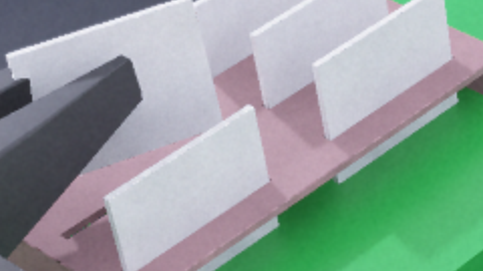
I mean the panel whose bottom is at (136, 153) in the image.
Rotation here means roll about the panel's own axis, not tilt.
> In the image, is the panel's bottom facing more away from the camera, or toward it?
Away
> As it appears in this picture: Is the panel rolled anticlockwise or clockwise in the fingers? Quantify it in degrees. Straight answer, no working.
Clockwise, 22°
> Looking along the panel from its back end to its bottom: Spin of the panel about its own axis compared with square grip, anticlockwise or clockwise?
Clockwise
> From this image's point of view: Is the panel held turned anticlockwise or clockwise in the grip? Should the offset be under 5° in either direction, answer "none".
Clockwise
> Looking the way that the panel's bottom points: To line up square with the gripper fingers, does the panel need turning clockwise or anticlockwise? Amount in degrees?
Anticlockwise, 22°
